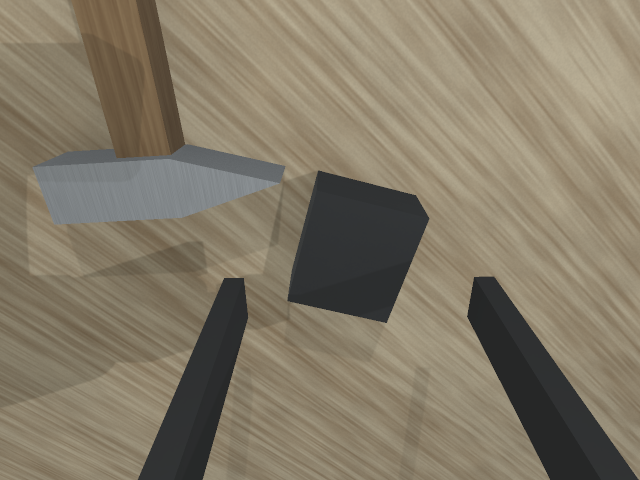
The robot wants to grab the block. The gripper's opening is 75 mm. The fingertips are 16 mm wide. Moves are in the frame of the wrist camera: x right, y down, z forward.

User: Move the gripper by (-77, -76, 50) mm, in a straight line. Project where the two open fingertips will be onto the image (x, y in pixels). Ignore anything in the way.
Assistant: (99, 115) and (261, 113)

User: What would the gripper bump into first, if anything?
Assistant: The block
